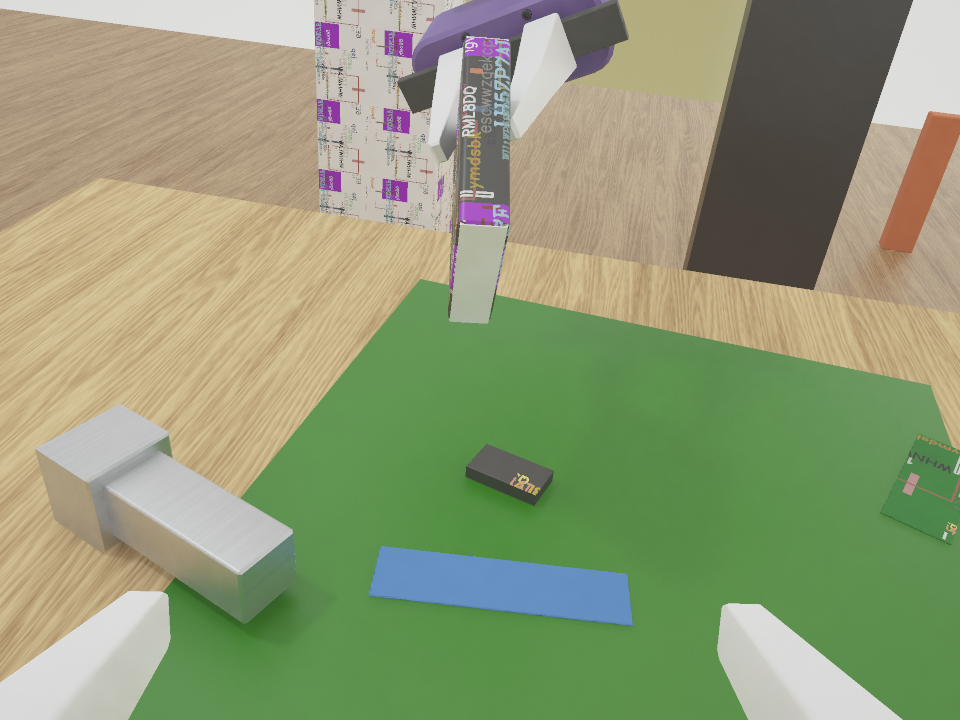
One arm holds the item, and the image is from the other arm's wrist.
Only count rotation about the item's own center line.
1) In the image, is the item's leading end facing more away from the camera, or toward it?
toward
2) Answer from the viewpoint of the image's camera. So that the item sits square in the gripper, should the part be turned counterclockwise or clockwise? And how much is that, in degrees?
counterclockwise, 31 degrees
